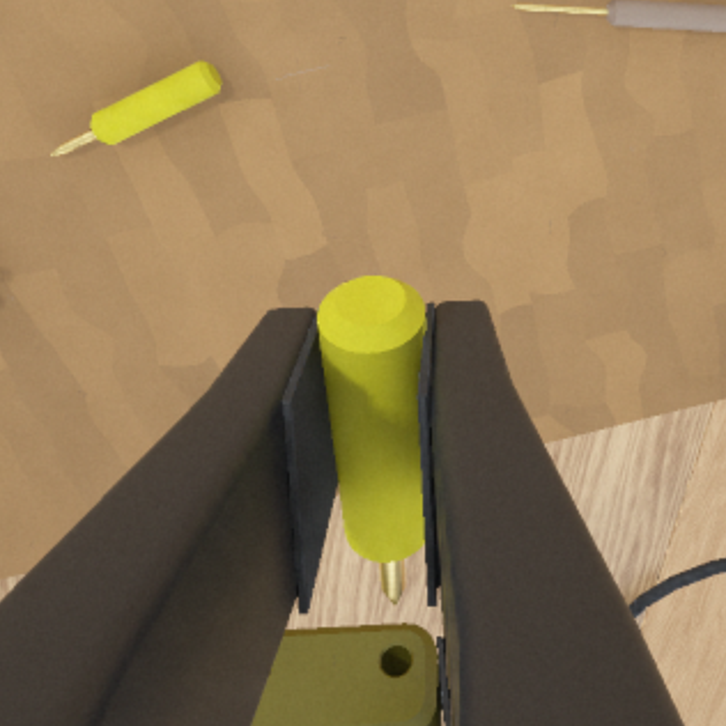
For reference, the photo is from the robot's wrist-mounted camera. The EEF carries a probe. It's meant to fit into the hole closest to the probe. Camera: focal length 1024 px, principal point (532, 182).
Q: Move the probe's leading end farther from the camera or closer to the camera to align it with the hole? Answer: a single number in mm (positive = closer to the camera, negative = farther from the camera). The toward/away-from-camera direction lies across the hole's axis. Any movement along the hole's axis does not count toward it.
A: 0.3

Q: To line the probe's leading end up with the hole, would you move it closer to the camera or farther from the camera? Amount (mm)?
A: closer, 0.3 mm

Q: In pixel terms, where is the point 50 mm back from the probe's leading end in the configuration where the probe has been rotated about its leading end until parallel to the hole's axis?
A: (360, 415)

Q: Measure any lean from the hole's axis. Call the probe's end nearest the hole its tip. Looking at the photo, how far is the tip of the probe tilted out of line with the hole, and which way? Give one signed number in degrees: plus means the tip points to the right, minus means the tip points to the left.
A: -3°

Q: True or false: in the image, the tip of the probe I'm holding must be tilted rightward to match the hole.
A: True

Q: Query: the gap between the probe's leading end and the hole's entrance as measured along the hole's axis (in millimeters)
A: 19.6 mm

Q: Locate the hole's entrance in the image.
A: (396, 660)

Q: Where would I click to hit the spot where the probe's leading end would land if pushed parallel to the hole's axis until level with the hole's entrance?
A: (404, 655)

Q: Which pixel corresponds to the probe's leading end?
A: (395, 604)

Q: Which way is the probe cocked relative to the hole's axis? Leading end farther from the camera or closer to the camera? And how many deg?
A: closer, 6°

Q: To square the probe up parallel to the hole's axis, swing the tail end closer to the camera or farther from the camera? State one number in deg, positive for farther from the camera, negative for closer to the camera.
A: -6

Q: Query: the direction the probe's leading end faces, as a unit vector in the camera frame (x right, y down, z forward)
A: [-0.04, 0.78, 0.62]

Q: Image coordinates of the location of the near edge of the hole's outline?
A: (398, 675)
